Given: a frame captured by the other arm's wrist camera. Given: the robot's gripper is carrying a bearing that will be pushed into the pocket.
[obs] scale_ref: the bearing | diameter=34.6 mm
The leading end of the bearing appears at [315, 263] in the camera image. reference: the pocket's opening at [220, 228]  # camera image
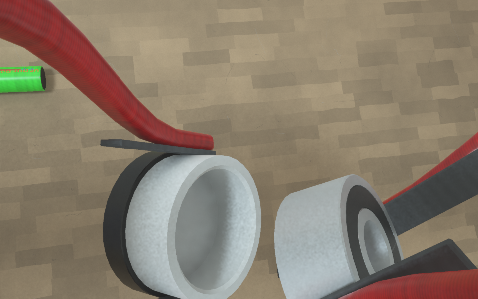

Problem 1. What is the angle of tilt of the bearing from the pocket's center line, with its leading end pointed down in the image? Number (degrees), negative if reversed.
+20
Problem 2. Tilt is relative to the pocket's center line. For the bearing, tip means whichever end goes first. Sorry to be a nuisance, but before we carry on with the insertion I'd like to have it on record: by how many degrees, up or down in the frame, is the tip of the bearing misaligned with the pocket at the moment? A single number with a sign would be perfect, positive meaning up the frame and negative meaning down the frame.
-20°
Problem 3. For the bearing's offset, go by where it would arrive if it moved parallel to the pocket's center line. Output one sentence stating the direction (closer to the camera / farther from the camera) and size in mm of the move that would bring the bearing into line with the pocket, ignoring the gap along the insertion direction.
Move it 4.9 mm farther from the camera.
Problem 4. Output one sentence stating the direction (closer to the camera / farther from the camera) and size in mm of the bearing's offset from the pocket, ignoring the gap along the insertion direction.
The bearing is 4.9 mm closer to the camera.
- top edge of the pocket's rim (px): [230, 170]
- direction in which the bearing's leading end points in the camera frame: [-0.78, 0.33, 0.53]
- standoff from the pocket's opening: 34.0 mm
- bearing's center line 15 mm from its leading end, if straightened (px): [378, 274]
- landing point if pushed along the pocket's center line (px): [207, 243]
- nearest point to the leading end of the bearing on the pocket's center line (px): [326, 245]
